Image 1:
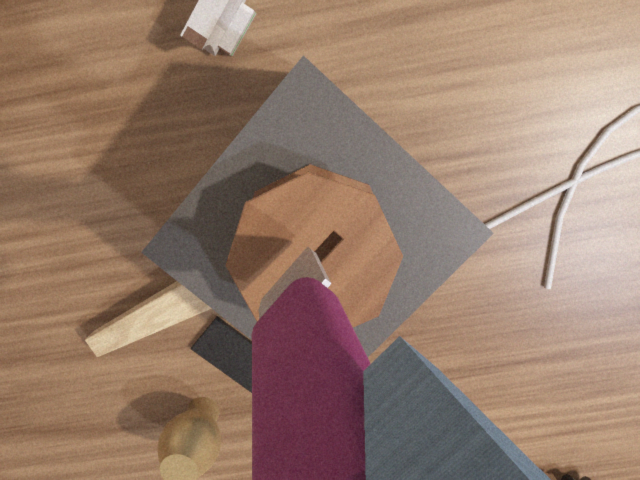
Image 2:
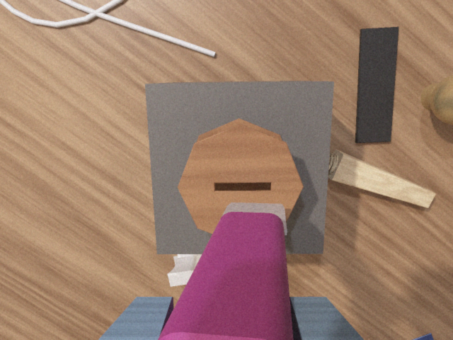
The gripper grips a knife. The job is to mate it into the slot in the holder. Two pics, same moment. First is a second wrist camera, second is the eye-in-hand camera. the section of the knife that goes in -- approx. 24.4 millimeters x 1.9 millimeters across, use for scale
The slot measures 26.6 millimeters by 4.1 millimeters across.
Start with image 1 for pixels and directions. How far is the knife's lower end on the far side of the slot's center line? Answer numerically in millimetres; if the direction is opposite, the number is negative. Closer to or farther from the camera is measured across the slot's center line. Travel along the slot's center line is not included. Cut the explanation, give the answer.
+2
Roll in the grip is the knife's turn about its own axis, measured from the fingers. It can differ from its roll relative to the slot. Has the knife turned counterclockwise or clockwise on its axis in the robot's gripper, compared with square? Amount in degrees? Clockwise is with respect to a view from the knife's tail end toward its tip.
0°
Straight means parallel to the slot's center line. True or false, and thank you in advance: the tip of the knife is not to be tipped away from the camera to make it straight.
True
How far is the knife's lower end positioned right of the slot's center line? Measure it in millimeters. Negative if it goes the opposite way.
-8
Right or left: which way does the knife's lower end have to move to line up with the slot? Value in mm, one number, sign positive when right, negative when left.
+8
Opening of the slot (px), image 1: (311, 263)
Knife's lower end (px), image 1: (285, 273)
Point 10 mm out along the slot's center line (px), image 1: (310, 273)
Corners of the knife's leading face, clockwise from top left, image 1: (307, 246), (309, 248), (263, 300), (261, 299)
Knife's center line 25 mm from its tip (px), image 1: (291, 301)
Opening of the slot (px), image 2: (242, 187)
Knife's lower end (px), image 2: (256, 204)
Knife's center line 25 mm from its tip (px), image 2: (253, 220)
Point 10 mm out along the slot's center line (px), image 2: (243, 194)
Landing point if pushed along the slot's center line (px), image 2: (255, 198)
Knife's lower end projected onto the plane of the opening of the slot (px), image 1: (287, 266)
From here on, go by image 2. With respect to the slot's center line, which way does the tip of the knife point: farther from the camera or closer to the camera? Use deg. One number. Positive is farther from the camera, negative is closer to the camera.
+7
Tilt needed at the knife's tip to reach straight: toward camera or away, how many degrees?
Toward, 7°
